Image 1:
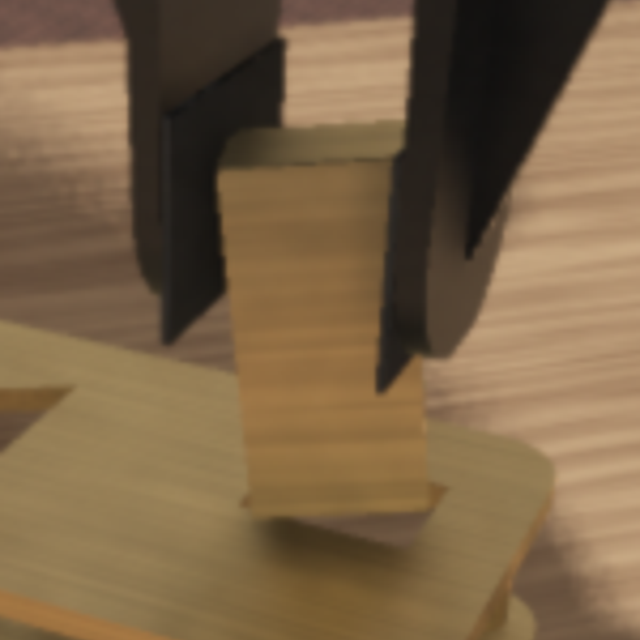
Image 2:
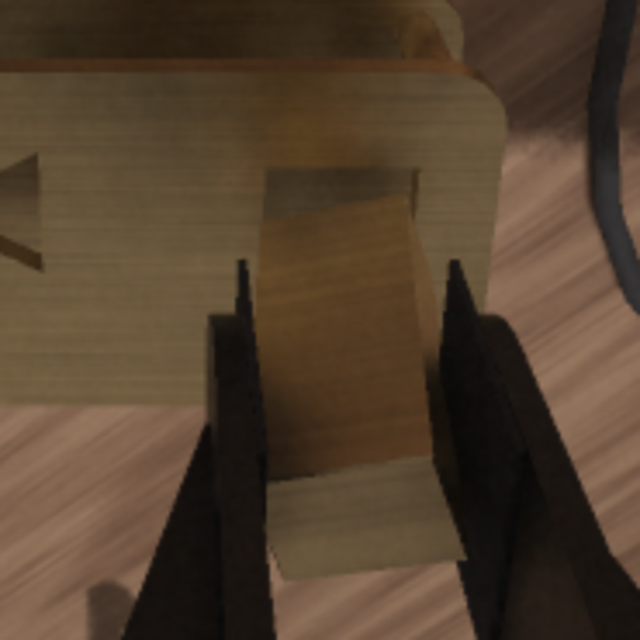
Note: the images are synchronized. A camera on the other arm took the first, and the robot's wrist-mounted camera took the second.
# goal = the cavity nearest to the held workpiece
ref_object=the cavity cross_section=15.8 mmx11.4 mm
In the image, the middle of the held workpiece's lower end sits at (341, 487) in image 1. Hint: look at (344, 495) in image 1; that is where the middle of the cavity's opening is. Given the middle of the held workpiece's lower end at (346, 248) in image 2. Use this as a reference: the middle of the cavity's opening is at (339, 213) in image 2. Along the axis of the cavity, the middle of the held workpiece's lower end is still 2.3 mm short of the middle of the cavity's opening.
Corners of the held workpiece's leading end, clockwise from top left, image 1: (260, 464), (427, 456), (429, 512), (251, 520)
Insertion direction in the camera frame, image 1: [-0.02, 0.86, 0.51]
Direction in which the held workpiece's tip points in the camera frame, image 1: [0.09, 0.89, 0.45]
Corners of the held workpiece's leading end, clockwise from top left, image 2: (260, 220), (404, 191), (432, 276), (291, 302)
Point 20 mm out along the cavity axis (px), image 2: (375, 369)
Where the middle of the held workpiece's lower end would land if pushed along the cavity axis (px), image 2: (342, 232)
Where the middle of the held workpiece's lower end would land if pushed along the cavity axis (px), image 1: (340, 510)
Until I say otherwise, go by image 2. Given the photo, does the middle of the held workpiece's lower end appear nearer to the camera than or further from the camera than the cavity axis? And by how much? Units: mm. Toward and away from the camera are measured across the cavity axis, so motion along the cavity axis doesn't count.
Further, 2 mm
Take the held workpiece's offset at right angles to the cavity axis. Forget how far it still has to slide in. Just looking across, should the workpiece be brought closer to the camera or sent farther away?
closer
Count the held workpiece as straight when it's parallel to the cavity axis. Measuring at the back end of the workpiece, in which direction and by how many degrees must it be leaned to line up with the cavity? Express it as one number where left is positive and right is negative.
-7°
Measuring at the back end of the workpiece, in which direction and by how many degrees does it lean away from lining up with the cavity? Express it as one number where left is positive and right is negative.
+7°
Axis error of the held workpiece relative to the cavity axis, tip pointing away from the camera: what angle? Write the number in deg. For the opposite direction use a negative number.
3
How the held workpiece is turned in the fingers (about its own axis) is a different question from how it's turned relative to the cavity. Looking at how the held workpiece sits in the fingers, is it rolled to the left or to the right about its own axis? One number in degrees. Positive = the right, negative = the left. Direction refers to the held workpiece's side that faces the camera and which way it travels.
-19
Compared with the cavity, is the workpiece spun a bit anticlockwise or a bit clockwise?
anticlockwise
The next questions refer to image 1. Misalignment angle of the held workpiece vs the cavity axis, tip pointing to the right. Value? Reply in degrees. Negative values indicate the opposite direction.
7
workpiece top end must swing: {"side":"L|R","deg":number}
{"side":"R","deg":7}
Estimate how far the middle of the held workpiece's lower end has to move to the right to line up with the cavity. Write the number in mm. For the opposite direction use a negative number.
0
